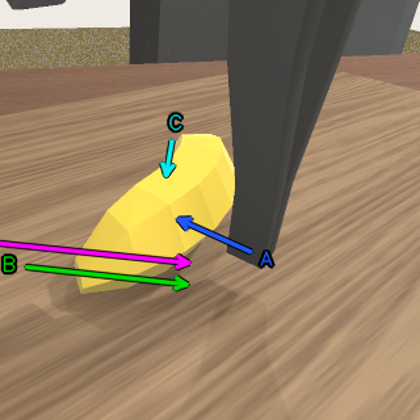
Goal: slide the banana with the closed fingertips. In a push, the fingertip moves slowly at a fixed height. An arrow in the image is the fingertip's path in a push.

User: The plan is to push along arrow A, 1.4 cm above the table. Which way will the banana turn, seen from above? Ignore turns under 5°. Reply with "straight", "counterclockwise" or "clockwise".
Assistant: clockwise
